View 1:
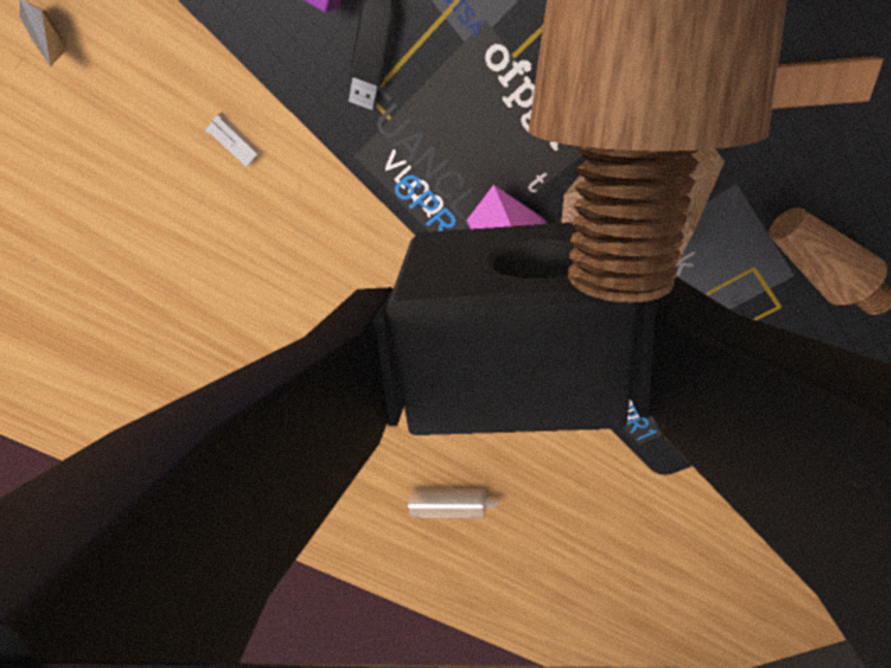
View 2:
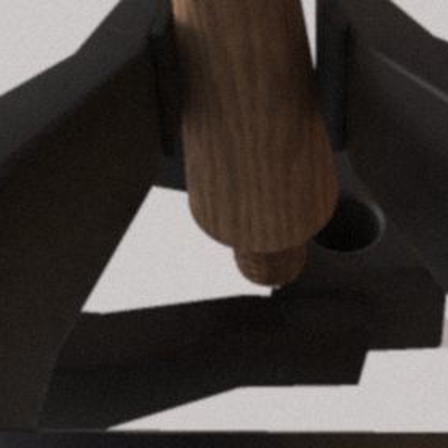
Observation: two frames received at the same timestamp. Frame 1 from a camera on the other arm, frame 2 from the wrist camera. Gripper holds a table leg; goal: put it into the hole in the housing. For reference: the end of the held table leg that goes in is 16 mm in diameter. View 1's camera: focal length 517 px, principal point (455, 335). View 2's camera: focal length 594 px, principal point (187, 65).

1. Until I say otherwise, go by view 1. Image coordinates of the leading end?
(619, 281)
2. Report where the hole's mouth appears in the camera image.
(538, 257)
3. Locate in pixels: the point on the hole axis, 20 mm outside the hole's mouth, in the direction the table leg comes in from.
(537, 145)
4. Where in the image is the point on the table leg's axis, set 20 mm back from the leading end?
(638, 144)
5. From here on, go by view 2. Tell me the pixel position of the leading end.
(270, 257)
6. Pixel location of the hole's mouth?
(342, 220)
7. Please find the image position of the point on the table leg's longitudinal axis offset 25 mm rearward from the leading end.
(259, 179)
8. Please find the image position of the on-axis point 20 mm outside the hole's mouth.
(339, 156)
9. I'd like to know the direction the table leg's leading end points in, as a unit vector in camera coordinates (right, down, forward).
[0.16, 0.80, 0.58]
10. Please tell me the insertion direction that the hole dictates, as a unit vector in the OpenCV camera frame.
[0.17, 0.83, 0.53]
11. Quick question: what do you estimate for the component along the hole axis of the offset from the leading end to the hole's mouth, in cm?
0.24 cm
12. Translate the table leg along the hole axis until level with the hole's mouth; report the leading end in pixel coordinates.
(271, 264)
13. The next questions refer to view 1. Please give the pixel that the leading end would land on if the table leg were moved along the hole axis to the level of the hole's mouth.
(618, 295)
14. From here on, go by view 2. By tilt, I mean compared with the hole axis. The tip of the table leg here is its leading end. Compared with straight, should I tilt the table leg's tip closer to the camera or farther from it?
Closer to the camera.
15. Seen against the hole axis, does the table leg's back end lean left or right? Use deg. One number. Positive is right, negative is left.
1
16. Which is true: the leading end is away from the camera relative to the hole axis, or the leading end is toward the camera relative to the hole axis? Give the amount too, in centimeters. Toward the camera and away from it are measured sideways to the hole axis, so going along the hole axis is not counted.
Toward, 1.16 cm
